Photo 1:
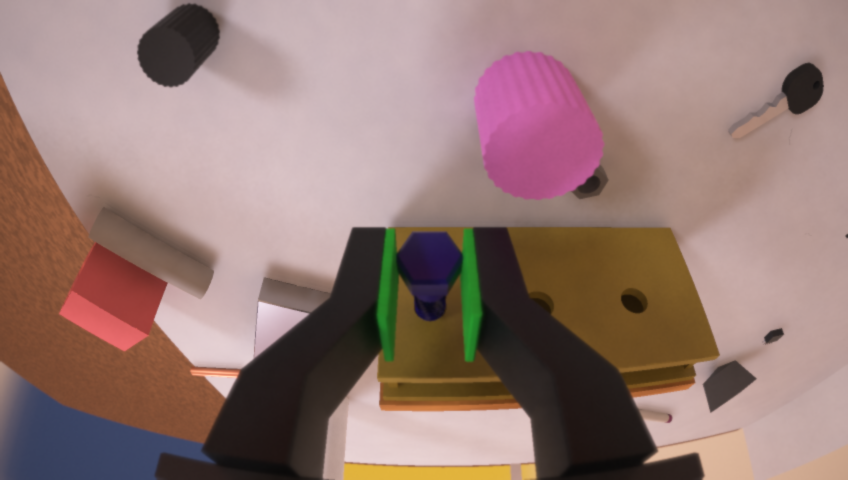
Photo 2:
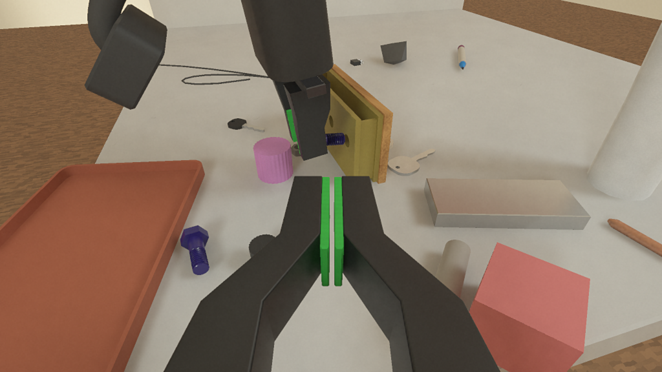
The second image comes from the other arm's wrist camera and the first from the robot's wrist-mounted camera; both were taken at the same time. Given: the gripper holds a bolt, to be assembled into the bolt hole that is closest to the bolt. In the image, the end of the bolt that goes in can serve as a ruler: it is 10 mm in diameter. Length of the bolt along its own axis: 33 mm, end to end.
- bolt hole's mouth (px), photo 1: (430, 306)
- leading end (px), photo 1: (430, 307)
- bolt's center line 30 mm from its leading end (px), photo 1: (429, 261)
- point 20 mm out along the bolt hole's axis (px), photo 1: (430, 271)
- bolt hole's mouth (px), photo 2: (346, 140)
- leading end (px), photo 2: (342, 138)
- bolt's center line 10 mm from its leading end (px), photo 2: (331, 139)
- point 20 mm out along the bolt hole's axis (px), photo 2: (323, 145)
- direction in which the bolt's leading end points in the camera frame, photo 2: [0.93, -0.11, 0.35]
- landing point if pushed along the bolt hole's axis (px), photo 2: (346, 137)
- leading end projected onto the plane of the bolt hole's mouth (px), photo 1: (430, 313)
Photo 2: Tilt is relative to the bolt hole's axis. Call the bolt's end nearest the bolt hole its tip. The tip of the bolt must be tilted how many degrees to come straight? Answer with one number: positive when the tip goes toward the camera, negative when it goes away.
+4°
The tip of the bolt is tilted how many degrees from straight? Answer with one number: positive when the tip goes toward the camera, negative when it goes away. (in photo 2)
-4°
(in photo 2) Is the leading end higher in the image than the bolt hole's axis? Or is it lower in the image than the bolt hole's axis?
higher
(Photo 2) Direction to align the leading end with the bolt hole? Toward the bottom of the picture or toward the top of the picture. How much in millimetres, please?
down, 2 mm
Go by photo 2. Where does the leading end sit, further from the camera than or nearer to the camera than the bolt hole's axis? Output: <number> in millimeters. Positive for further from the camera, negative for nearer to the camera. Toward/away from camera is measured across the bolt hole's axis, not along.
-1
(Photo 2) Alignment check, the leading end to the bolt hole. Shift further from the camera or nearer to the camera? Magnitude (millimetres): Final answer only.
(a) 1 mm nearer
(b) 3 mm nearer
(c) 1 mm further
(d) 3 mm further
c
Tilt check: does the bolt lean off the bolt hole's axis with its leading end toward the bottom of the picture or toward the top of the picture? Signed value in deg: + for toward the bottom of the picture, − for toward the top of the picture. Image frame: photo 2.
+6
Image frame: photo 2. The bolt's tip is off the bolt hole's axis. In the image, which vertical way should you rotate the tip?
Up
